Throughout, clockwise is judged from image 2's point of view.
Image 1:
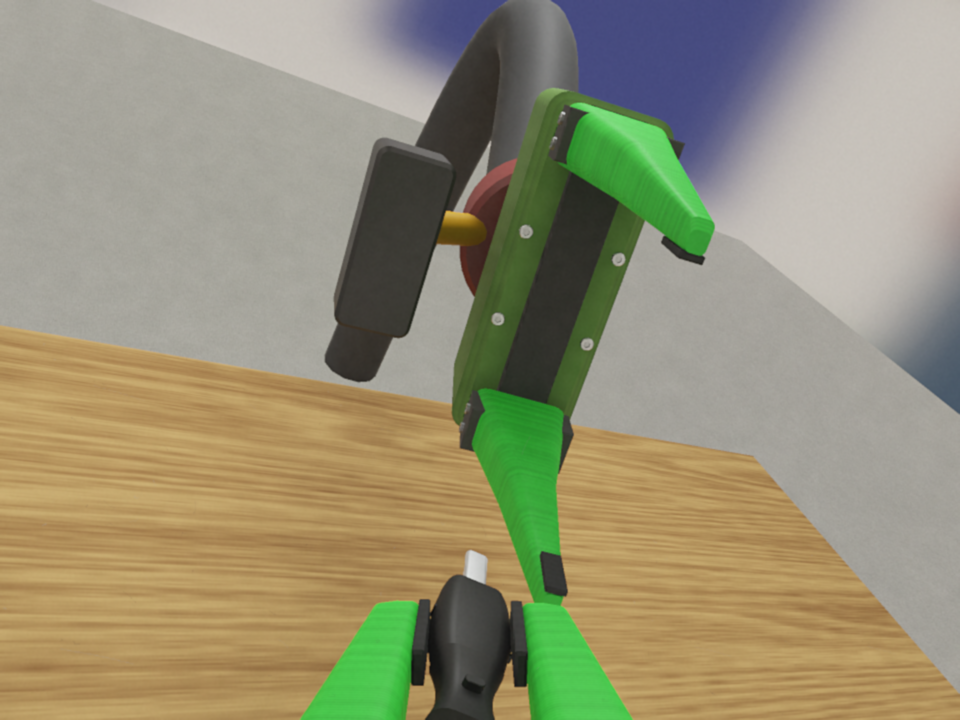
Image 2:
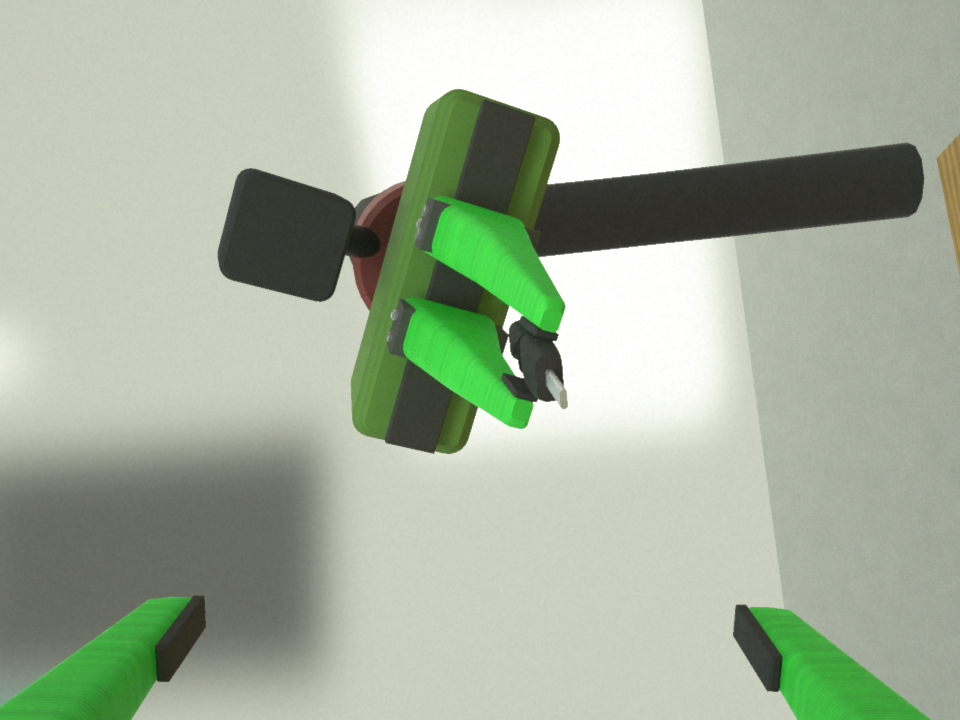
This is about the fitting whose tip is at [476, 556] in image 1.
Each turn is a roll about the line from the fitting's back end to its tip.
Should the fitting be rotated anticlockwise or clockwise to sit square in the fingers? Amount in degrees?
clockwise, 23 degrees
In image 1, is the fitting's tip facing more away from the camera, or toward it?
away
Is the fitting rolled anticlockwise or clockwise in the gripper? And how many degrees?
anticlockwise, 23 degrees
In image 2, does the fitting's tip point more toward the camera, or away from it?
toward
